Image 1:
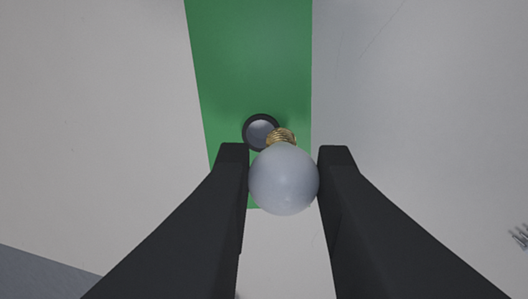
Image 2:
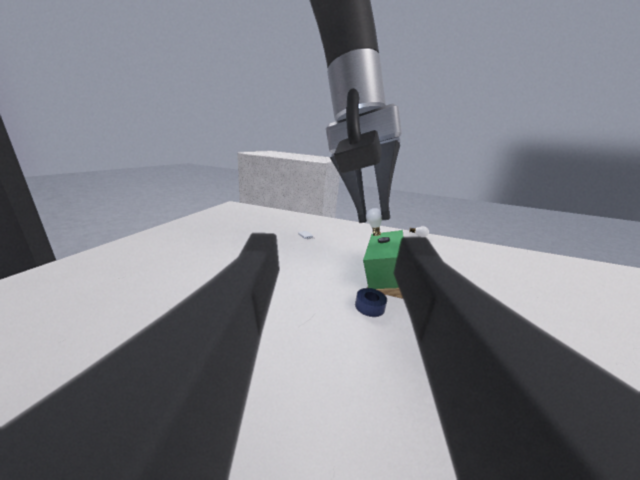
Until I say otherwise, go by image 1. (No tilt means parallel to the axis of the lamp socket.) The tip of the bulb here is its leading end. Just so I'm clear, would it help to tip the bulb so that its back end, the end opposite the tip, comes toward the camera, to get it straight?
Yes
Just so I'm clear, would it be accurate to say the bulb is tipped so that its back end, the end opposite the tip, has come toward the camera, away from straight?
No
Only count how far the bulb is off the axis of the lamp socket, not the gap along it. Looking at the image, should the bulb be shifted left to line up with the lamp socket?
Yes
